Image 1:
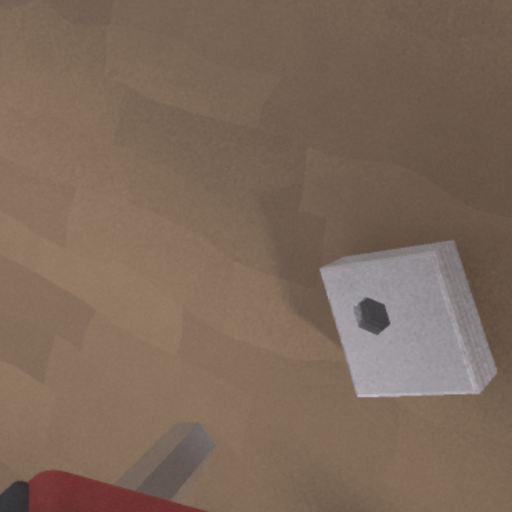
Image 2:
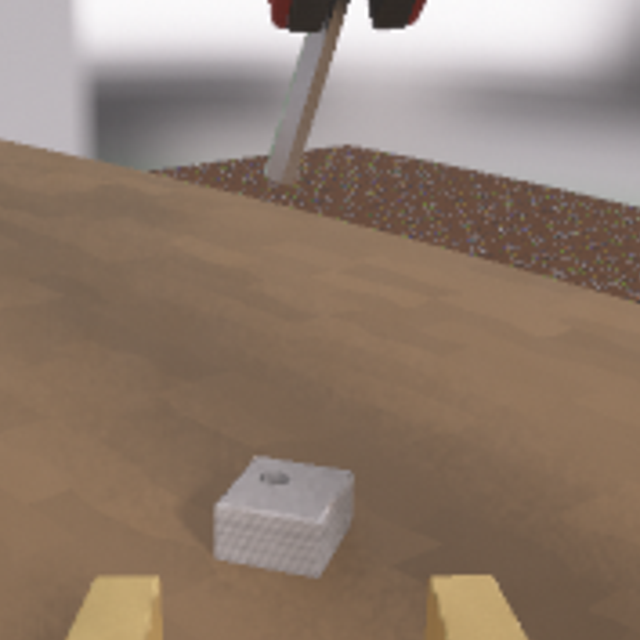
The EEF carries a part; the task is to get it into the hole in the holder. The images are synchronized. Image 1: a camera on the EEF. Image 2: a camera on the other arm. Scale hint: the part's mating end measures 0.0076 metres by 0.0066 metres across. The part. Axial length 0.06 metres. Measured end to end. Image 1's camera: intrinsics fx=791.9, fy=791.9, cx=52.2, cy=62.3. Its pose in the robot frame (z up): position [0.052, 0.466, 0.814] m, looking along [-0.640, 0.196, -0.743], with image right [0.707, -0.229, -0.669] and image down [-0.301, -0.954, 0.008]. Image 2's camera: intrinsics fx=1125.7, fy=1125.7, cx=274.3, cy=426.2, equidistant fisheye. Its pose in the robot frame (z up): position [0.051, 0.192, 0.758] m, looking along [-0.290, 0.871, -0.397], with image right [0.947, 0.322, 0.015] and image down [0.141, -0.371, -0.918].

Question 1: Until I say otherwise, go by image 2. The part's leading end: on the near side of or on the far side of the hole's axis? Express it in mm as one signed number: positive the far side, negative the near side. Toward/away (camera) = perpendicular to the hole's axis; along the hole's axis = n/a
-1.2
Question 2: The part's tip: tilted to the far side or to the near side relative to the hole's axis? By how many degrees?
4° to the far side
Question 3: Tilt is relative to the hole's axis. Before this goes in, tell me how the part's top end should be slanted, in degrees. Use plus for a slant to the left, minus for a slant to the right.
+15°
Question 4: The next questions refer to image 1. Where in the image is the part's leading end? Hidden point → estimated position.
[192, 444]
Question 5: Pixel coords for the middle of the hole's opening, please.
[371, 315]
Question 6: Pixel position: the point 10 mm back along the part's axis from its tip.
[171, 468]
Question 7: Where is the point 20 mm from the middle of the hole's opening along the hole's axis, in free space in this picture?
[335, 339]
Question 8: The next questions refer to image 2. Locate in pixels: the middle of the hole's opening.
[275, 478]
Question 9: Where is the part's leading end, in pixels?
[278, 180]
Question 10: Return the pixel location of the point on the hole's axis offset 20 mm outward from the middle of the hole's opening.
[276, 404]
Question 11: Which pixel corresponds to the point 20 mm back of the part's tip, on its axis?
[303, 96]
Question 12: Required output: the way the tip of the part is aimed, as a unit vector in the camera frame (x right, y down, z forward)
[-0.28, 0.85, 0.45]
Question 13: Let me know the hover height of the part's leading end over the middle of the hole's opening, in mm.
74.8
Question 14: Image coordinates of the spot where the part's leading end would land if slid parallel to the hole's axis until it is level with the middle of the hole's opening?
[273, 480]
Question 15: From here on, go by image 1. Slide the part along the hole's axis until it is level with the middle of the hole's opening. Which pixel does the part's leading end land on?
[372, 321]
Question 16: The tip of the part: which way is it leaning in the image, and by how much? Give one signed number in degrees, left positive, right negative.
15°
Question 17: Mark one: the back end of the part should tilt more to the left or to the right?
left
